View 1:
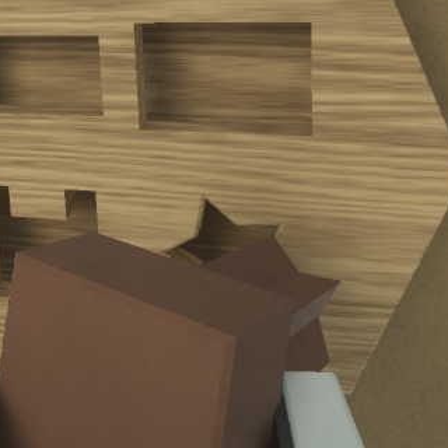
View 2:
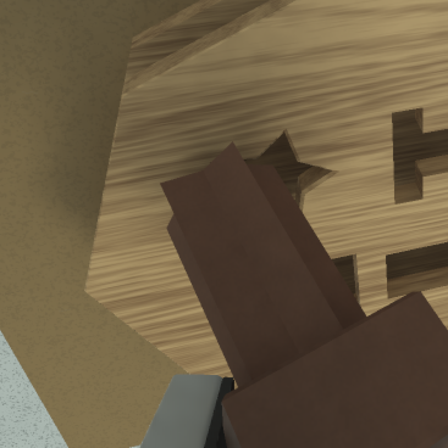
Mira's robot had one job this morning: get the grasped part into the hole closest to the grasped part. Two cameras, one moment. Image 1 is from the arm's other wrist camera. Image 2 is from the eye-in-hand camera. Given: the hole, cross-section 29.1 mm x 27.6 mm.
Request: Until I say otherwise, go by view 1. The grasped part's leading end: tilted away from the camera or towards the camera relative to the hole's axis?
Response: Away

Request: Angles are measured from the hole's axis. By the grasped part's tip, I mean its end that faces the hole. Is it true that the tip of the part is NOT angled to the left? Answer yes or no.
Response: yes

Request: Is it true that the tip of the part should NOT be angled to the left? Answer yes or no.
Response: no

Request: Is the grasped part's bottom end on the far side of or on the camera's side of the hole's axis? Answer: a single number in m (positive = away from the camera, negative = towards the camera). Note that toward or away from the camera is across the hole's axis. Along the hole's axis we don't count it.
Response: 0.0044

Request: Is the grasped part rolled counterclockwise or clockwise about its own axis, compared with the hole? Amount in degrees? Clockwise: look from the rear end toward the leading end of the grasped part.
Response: Clockwise, 6°
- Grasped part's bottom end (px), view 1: [283, 303]
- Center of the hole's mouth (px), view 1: [226, 259]
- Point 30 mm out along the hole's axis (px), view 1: [206, 338]
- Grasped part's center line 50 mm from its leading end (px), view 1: [169, 377]
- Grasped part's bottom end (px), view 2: [214, 187]
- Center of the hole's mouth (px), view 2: [272, 183]
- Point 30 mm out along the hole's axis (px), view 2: [287, 277]
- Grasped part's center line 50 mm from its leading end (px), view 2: [319, 383]
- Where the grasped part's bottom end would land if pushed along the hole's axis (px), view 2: [214, 172]
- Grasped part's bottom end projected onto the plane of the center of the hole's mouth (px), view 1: [284, 290]

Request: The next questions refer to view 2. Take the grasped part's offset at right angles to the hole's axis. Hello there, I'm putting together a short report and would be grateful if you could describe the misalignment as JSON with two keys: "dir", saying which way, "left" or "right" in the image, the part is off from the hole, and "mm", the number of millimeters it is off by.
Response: {"dir": "left", "mm": 13.6}

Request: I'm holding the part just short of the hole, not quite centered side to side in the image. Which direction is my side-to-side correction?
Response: Rightward.
